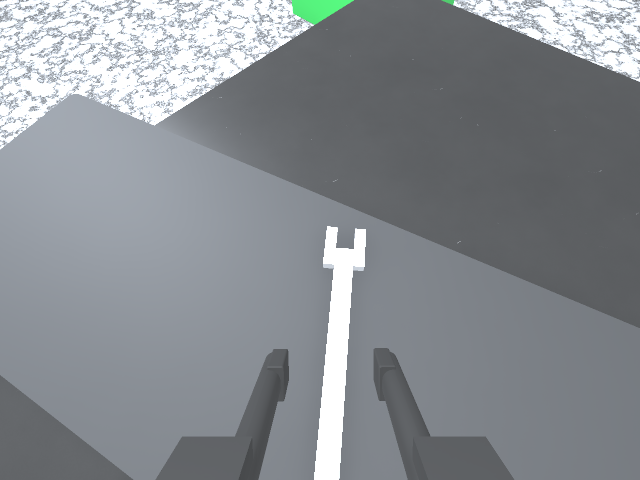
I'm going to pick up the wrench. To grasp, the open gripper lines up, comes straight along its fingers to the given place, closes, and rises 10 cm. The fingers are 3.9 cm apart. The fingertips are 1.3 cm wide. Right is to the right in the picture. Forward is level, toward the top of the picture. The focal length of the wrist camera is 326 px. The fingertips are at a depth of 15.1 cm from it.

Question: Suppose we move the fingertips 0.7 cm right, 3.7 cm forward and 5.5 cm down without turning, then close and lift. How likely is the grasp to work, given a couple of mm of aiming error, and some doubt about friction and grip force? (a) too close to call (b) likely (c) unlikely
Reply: a
